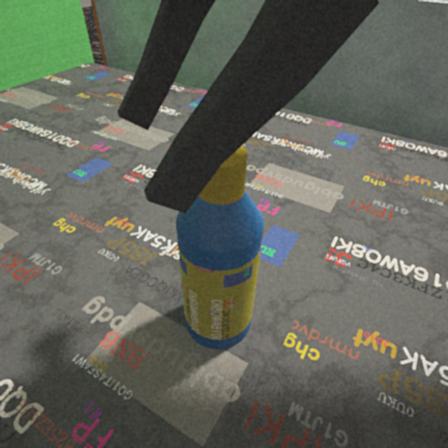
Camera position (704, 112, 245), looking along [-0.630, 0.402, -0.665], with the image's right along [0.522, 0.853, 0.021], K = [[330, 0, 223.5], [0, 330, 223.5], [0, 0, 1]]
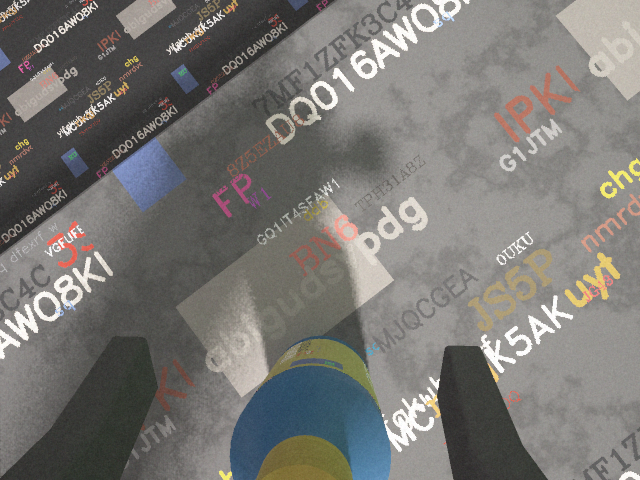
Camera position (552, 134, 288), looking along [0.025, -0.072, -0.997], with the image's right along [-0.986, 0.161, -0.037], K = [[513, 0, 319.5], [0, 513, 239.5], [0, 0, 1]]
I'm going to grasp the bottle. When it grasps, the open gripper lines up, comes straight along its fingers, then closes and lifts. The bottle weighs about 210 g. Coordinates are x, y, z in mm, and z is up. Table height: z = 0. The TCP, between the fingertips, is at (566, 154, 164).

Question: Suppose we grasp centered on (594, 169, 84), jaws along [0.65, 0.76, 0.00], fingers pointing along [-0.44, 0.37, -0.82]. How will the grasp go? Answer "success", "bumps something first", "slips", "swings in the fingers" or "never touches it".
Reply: slips
